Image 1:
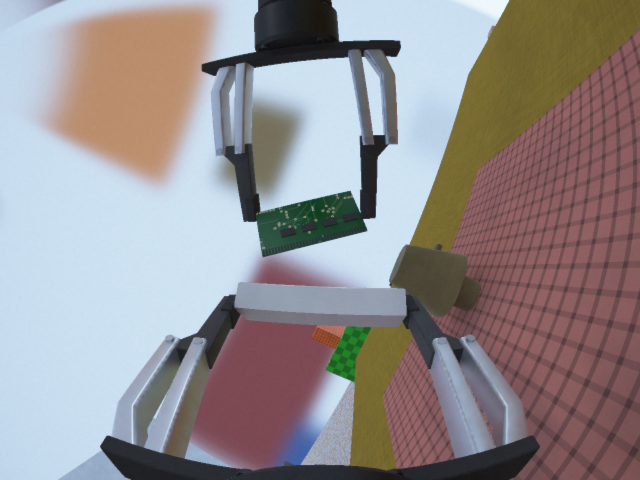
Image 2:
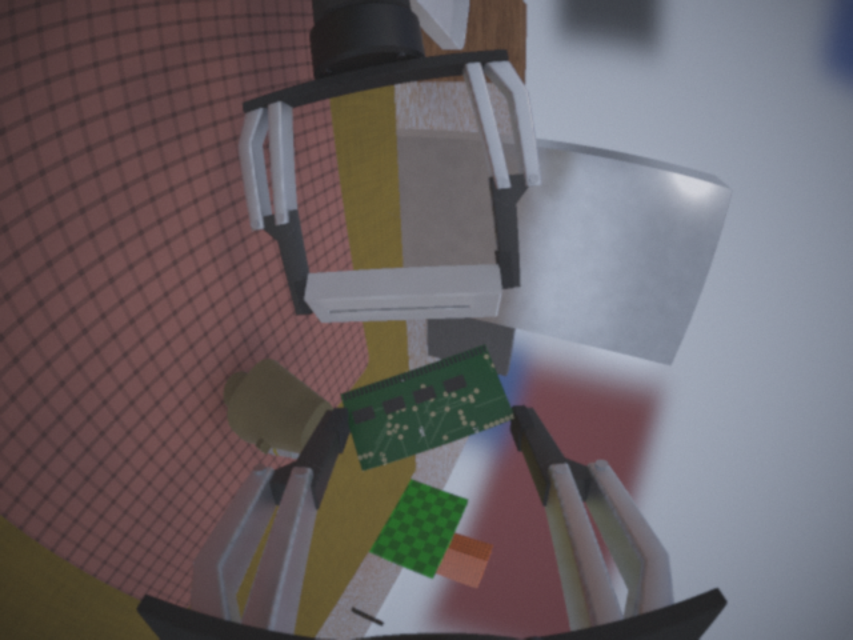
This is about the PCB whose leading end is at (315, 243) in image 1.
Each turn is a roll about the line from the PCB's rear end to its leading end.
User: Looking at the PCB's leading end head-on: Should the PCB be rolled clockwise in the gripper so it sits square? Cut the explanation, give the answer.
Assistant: no
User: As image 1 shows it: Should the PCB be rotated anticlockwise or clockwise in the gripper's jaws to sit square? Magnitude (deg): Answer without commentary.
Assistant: anticlockwise, 3.9 degrees
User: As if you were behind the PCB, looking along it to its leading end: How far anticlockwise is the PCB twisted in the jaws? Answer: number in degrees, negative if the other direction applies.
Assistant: 3.9
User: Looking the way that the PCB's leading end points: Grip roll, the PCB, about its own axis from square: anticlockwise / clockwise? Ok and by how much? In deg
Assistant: anticlockwise, 3.9 degrees
